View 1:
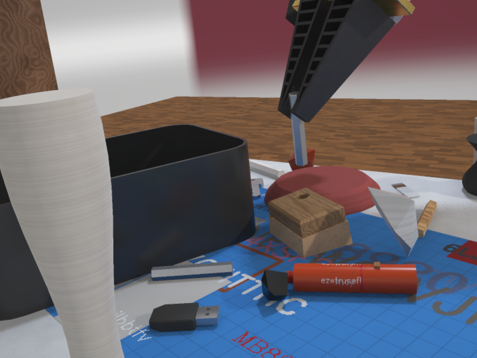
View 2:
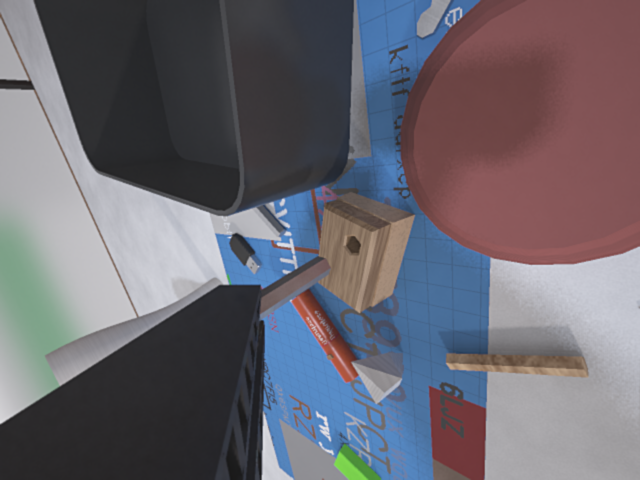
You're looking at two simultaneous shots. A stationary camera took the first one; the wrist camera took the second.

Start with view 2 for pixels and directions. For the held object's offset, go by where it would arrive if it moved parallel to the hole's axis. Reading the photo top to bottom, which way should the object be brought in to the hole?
Toward the top
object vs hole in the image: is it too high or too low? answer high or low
low
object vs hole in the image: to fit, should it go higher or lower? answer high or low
high
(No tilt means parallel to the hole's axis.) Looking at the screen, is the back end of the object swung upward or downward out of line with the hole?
downward
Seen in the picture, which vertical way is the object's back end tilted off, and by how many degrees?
Down, 6°
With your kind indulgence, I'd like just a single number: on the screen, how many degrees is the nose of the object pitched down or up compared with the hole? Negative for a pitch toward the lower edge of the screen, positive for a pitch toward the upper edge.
+6°
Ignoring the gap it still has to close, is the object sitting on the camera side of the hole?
Yes
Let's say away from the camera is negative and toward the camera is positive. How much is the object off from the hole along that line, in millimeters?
+3 mm
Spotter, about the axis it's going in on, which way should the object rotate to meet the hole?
Counterclockwise
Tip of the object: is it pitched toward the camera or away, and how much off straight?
Toward, 3°
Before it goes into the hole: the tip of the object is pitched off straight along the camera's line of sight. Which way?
Toward the lens
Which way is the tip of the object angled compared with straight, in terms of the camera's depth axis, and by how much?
Toward the camera, 3°
